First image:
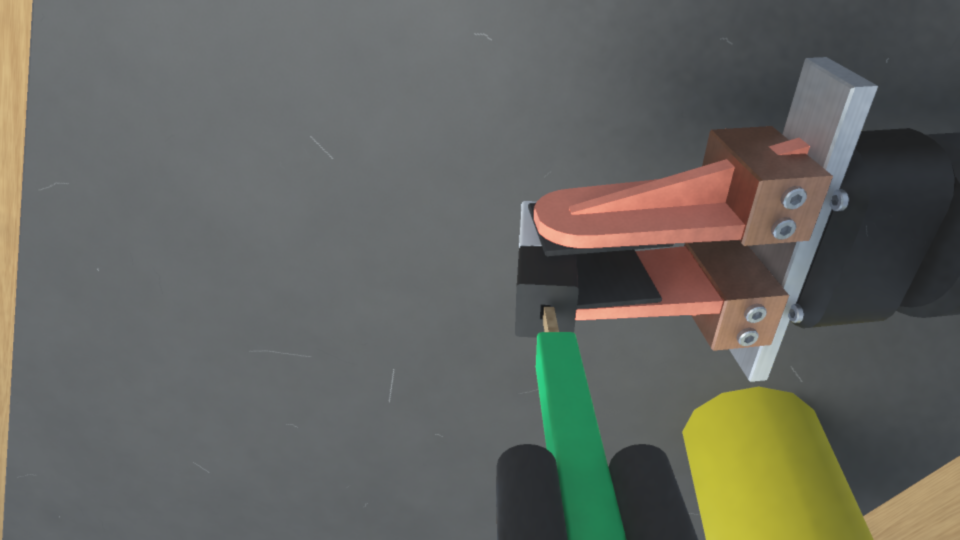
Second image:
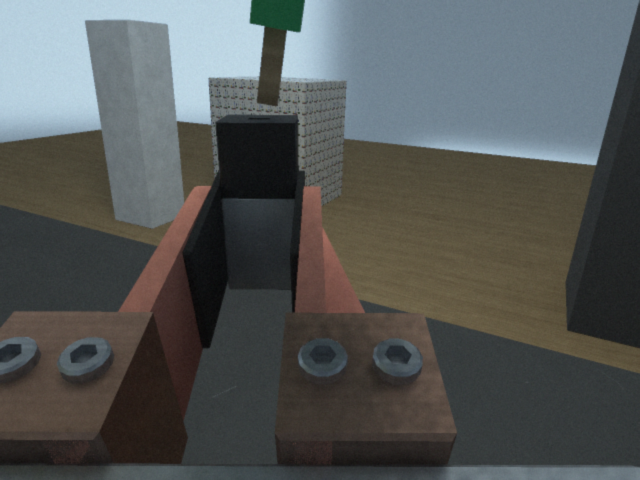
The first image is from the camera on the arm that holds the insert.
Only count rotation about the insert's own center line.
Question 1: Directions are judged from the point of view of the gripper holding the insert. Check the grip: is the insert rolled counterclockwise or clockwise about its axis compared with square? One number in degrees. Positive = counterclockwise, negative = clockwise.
0
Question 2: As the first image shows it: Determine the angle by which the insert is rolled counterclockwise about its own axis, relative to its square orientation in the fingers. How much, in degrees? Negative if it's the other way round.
0
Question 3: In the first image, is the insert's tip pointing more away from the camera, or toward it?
away
